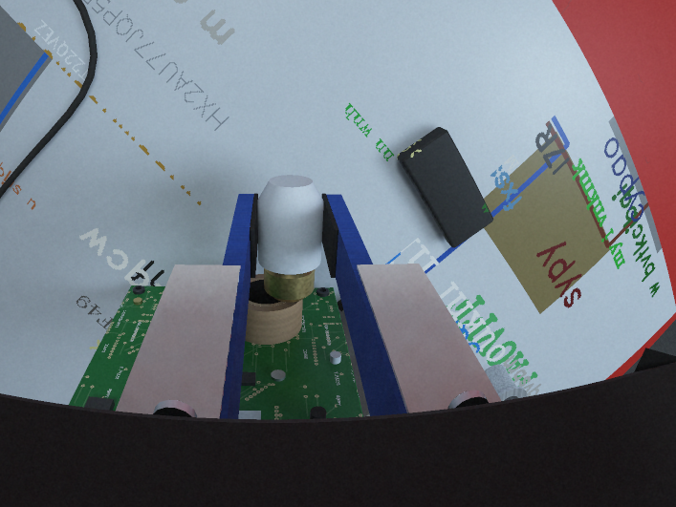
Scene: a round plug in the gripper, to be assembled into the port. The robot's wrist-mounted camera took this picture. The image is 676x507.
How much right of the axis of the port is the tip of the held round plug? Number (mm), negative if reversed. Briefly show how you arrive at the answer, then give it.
Leading end at (288,293), port at (266,291)
Gap along the axis ≈ 2.7 mm
Pushed straight in, it lands at (288,299)
Its miss has a component of 22.7 px right
Scale that way ≈ 2.66 px/mm
Offset = 22.7 / 2.66 = 8.5 mm
Answer: 8.5
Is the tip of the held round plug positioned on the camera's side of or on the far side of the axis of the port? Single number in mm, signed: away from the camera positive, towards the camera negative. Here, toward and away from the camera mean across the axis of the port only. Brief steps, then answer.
Leading end at (288,293), port at (266,291)
Gap along the axis ≈ 2.7 mm
Pushed straight in, it lands at (288,299)
Its miss has a component of 7.9 px towards the camera
Scale that way ≈ 1.38 px/mm
Offset = 7.9 / 1.38 = 5.7 mm
Answer: -5.7
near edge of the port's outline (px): (265,304)
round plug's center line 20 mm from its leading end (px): (289,244)
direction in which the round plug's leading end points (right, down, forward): [0.00, 0.93, 0.35]
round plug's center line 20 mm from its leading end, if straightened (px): (289,244)
